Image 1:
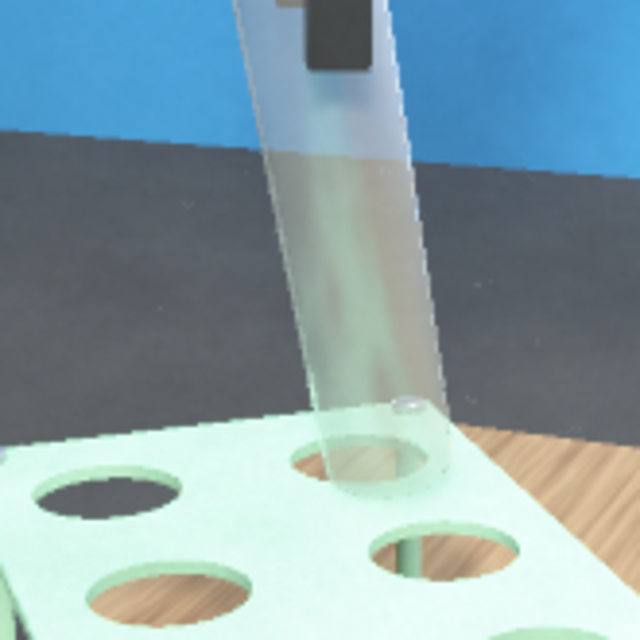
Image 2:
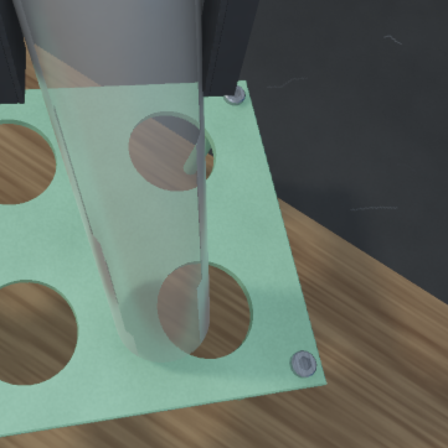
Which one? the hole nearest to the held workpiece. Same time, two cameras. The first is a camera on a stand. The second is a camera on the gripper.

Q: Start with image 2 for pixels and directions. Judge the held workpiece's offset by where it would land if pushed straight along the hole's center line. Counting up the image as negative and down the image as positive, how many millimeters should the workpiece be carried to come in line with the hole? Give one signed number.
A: -4 mm
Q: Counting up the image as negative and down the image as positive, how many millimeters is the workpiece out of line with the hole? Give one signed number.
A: +4 mm
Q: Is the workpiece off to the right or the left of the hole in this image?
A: The left
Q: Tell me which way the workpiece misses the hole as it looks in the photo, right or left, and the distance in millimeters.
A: Left, 12 millimeters
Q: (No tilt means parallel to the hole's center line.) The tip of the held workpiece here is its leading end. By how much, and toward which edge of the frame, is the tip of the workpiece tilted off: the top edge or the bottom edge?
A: 10° toward the bottom edge
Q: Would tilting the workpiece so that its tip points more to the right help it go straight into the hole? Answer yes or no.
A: no
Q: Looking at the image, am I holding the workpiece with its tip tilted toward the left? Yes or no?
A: No
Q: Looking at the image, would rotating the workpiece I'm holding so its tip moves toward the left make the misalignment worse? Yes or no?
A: No
